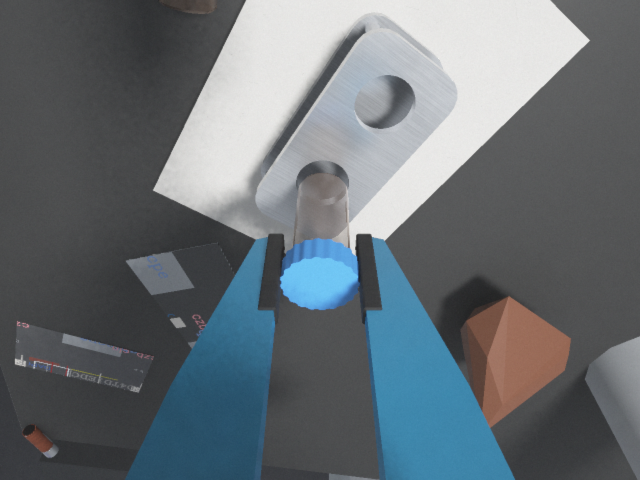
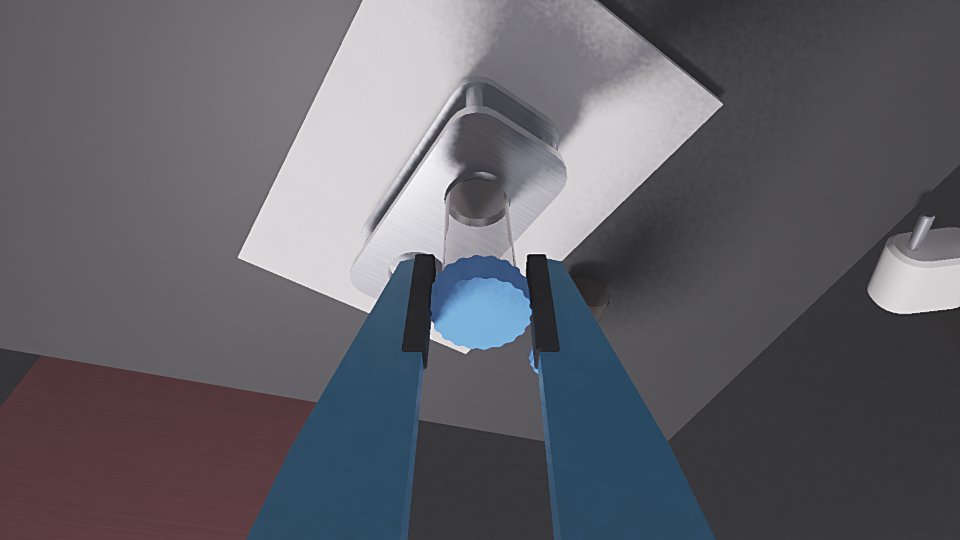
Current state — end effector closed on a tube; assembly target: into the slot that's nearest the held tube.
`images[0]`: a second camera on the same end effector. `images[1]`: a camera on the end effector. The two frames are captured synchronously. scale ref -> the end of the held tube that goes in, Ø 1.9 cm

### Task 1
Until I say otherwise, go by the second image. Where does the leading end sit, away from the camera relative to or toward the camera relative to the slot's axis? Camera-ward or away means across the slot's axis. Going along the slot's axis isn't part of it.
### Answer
Toward

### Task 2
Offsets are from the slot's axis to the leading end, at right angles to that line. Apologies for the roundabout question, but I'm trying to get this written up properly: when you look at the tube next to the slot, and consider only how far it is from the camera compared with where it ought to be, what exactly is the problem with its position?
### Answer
It's too close to the camera

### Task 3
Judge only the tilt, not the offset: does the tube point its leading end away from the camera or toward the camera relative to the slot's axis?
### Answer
Away

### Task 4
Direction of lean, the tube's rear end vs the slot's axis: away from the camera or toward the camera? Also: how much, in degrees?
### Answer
Toward, 2°

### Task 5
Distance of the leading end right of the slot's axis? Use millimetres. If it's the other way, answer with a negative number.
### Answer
0

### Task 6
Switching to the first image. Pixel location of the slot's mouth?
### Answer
[322, 183]

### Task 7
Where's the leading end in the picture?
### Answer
[323, 192]

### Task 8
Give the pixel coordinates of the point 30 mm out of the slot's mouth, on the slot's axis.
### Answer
[322, 233]

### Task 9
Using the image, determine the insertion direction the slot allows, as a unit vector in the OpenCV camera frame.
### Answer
[0.00, -0.65, 0.76]

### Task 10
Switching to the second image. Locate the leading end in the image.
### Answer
[476, 203]

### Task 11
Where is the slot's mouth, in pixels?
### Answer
[477, 200]

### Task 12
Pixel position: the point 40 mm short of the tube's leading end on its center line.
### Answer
[480, 295]

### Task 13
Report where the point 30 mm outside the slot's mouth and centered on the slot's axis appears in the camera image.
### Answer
[477, 265]

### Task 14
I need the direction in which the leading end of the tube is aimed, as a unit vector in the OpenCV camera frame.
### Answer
[-0.03, -0.64, 0.77]

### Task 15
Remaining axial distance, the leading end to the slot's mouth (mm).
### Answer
4 mm

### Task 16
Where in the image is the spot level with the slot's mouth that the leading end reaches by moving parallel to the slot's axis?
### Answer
[477, 196]

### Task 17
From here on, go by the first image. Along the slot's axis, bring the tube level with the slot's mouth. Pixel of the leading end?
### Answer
[322, 186]
